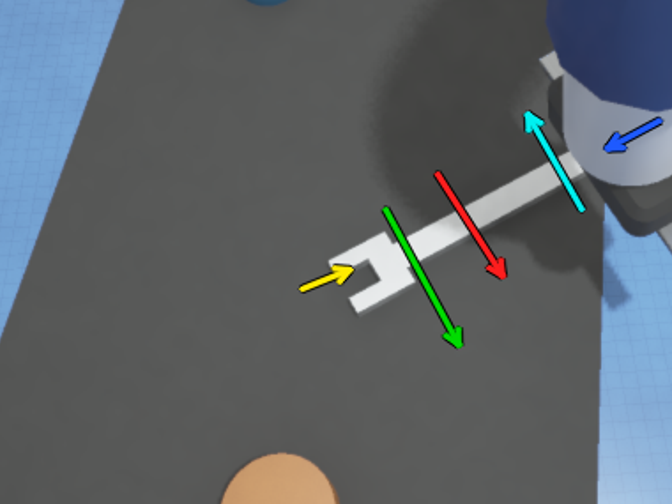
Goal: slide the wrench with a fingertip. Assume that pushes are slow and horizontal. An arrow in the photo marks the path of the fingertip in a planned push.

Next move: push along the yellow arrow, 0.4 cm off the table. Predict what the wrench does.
It slides along with almost no turn.
